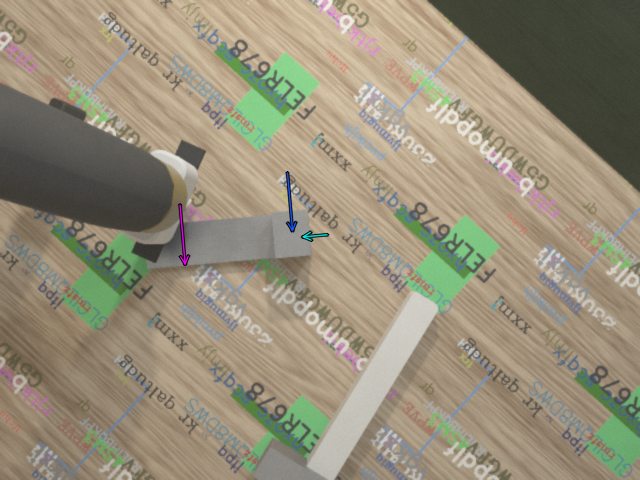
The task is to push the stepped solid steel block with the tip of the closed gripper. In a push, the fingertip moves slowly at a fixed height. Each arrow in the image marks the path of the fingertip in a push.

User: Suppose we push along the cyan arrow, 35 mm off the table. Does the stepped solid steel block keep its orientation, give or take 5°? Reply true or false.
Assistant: true
